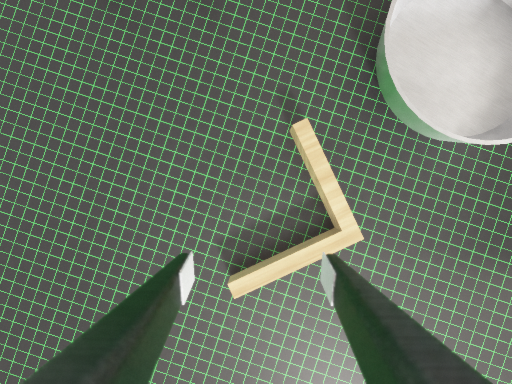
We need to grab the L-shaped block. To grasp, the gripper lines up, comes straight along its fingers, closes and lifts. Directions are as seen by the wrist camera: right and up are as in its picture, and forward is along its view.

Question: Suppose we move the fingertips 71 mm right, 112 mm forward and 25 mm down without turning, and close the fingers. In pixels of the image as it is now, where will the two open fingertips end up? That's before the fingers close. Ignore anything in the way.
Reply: [297, 256] and [363, 256]

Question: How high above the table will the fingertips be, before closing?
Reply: -4 mm

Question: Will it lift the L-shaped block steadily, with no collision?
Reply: No.

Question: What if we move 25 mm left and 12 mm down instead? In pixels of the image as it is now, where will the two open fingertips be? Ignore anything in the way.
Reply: [142, 289] and [270, 289]

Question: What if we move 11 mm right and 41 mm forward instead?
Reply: [226, 246] and [320, 247]

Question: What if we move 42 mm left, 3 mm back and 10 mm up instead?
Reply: [104, 246] and [235, 246]

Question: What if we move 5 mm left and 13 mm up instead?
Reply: [182, 239] and [310, 239]
